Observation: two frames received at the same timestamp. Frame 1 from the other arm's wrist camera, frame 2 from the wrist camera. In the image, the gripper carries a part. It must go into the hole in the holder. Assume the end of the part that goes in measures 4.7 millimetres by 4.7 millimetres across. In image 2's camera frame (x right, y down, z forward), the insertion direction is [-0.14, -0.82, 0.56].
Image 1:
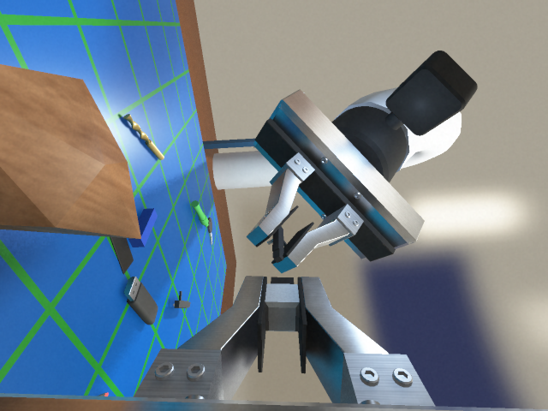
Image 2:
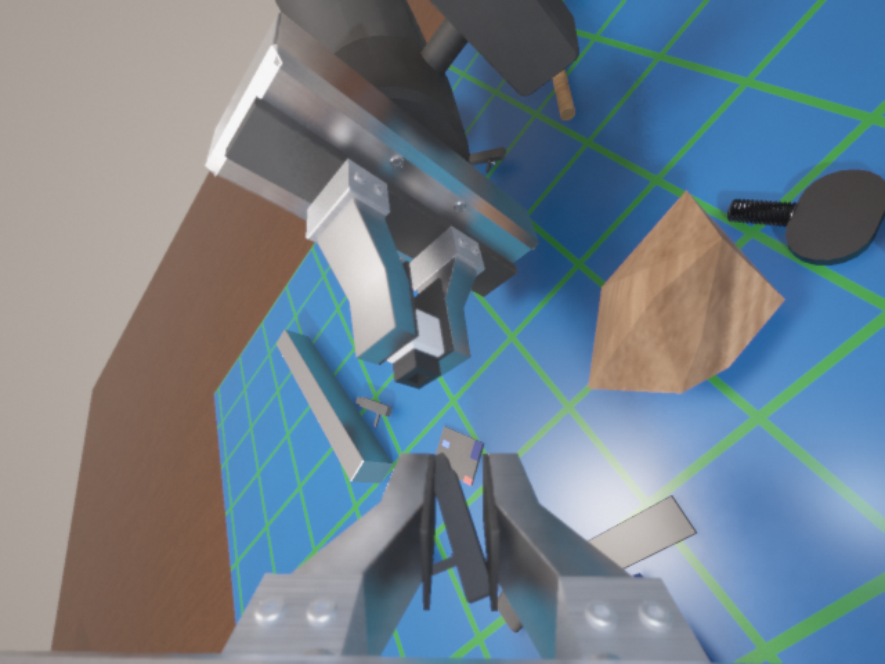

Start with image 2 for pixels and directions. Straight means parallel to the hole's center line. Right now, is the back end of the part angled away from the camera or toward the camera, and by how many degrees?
Toward the camera, 7 degrees
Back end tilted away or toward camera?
toward
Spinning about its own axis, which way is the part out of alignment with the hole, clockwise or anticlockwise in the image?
It's out clockwise.
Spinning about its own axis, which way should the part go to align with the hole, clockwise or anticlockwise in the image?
It should go anticlockwise.
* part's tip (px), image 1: [278, 259]
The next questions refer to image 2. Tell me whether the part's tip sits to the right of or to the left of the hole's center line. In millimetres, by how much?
right, 3.2 mm
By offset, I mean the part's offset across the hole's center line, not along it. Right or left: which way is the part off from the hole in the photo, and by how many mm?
Right, 3.2 mm
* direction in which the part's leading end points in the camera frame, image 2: [-0.28, -0.71, 0.65]
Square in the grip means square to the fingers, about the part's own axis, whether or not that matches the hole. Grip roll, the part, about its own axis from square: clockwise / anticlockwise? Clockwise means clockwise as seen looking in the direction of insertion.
anticlockwise
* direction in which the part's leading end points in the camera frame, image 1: [-0.02, 0.43, -0.90]
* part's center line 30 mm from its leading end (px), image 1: [278, 232]
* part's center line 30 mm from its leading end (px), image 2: [472, 566]
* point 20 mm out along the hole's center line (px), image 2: [425, 437]
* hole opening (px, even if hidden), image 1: [282, 287]
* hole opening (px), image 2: [417, 378]
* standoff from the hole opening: 26.3 mm
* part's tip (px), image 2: [438, 457]
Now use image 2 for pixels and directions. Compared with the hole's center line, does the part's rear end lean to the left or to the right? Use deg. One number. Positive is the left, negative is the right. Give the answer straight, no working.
-9
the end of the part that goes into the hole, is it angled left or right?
left
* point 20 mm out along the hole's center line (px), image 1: [282, 268]
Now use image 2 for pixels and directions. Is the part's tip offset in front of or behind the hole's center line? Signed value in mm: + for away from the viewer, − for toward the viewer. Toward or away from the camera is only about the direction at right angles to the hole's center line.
0.3
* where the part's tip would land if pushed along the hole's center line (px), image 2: [427, 377]
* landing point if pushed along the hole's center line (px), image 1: [277, 283]
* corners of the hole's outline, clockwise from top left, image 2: [406, 380], [416, 373], [428, 377], [418, 383]
